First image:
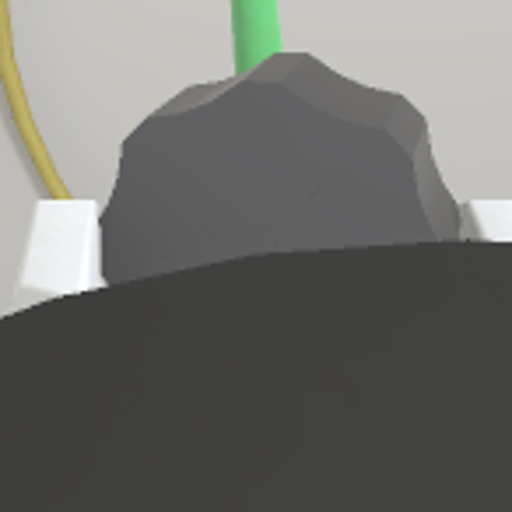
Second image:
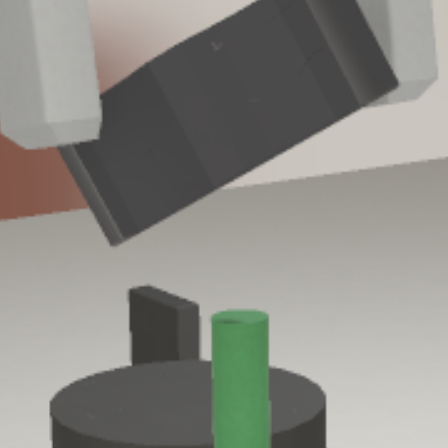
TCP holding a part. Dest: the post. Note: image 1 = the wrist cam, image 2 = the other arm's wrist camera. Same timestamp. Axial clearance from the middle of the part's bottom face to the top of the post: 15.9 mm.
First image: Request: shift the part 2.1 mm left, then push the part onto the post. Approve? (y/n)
No. Swing the part's tail end 14° right and 25° away from the camera, pivoting on its leading end. Then make that move, and slide it straight on.
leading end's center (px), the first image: (292, 213)
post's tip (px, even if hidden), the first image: (264, 120)
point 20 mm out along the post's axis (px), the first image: (275, 241)
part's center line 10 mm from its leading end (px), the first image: (271, 248)
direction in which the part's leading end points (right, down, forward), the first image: [0.30, -0.31, 0.90]
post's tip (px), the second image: (239, 316)
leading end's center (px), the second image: (253, 169)
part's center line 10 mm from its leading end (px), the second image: (208, 86)
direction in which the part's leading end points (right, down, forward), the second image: [0.49, 0.87, 0.11]
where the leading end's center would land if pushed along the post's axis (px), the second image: (254, 313)
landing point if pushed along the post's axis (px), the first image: (282, 120)
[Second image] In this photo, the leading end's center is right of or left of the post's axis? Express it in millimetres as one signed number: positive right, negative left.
1.7
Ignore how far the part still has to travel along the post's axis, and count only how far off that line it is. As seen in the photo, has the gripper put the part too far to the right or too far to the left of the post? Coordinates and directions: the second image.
It has put it too far to the right.
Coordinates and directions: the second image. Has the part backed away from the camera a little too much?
Yes
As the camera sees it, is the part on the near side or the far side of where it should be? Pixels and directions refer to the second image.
the far side
